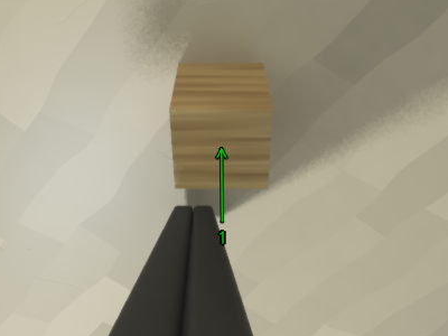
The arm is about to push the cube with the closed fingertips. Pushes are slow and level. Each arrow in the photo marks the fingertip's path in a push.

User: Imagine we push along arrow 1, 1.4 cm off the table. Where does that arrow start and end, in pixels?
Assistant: From (222, 221) to (221, 148)

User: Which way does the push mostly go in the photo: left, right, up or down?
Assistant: up

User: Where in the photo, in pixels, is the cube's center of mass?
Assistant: (220, 122)

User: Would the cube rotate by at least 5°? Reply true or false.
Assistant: false
